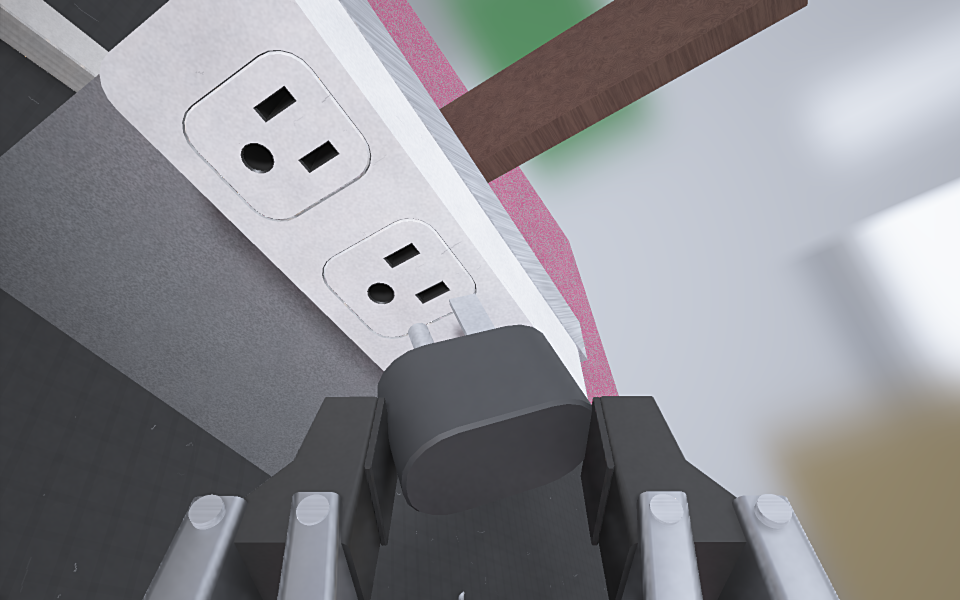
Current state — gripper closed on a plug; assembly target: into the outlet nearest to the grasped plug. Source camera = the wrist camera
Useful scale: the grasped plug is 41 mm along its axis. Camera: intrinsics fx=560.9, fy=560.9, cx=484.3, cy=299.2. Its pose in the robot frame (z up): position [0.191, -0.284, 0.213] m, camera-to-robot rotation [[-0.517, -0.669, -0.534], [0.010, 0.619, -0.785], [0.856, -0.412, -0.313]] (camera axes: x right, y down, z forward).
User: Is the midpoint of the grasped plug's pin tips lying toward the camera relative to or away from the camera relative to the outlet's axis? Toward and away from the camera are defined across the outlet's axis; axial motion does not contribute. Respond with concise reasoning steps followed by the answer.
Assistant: Tip at (441, 324), outlet at (400, 283)
Gap along the axis ≈ 9.8 mm
Pushed straight in, it lands at (443, 298)
Its miss has a component of 9.3 px away from the camera
Scale that way ≈ 3.22 px/mm
Offset = 9.3 / 3.22 = 2.9 mm
Answer: Away
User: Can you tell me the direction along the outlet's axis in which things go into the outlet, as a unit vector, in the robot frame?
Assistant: [0.00, -1.00, 0.00]
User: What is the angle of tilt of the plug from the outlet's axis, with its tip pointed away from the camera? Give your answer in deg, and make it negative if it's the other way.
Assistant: 5
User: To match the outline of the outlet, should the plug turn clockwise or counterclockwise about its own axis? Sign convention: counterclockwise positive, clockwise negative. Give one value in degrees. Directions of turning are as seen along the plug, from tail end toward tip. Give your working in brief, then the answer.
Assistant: Across its tip, its midline runs from (407, 331) to (474, 316)
Matched to the outlet, that would run from (414, 344) to (469, 303)
So it's rolled about 31° clockwise
Answer: 31
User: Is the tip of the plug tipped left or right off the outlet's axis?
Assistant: Left
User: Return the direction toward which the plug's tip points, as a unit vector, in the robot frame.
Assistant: [0.15, -0.95, -0.29]
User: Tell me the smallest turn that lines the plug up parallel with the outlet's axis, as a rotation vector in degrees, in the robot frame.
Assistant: [-17, 0, -9]
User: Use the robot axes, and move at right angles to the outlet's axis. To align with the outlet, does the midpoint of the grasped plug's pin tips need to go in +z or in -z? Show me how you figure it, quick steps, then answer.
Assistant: Move right ≈ -11.0 mm, along [-0.65, 0.00, 0.76]
Move away from the camera ≈ -2.9 mm, along [-0.76, 0.00, -0.65]
z: -11.0 × 0.76 + -2.9 × -0.65 = -6.5 mm
Answer: -z
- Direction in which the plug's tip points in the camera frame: [-0.34, -0.56, 0.76]
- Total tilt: 19°
